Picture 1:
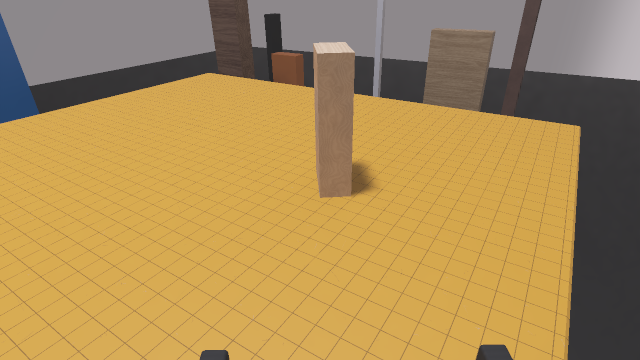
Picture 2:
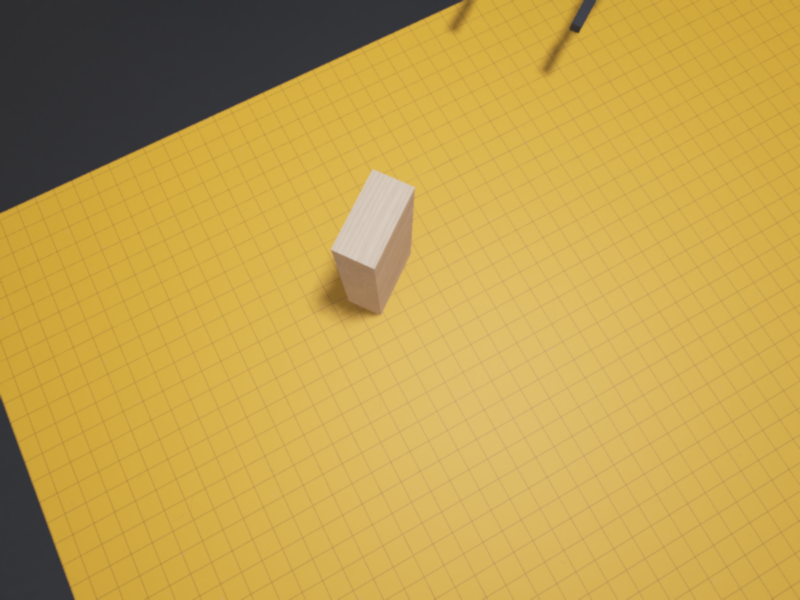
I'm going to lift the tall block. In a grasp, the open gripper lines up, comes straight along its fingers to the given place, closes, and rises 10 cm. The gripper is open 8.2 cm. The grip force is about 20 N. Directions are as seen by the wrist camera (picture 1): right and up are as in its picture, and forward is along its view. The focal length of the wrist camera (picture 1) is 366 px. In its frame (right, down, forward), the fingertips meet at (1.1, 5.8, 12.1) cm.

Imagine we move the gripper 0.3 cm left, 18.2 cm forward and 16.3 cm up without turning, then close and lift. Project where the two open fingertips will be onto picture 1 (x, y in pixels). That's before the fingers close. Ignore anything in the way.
(279, 53) and (378, 51)

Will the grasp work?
Yes

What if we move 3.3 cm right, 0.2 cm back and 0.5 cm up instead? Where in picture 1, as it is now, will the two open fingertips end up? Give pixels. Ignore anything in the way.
(330, 345) and (582, 340)

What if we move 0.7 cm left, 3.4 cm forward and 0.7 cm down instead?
(232, 335) and (426, 331)

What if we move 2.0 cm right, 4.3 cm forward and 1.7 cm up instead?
(298, 272) and (480, 268)

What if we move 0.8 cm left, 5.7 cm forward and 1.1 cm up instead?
(242, 277) and (410, 274)

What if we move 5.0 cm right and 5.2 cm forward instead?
(362, 303) and (535, 300)

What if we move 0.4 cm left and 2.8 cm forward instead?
(235, 325) and (437, 321)
